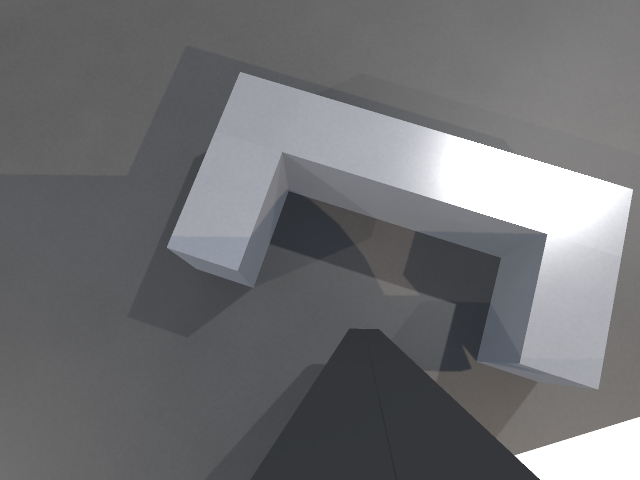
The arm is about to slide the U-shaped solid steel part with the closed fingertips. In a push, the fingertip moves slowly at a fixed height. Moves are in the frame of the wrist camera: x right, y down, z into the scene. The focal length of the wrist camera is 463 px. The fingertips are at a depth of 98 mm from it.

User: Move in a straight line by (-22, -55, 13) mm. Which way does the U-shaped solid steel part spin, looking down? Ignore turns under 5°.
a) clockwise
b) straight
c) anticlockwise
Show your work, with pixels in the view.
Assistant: The push goes from (362, 346) to (268, 106).
In the view, it goes mostly up.
The center of mass is at (401, 211).
The push's line passes left of the center of mass.
Pushing up, left of the center of mass, turns it clockwise.
Answer: a
